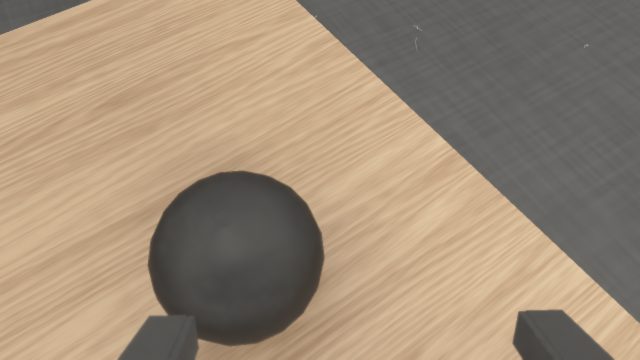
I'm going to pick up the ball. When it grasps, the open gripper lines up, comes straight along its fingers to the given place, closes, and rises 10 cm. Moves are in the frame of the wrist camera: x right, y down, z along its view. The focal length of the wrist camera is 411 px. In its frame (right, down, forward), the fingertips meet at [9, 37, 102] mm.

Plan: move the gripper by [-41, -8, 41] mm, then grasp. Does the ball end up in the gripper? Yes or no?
Yes
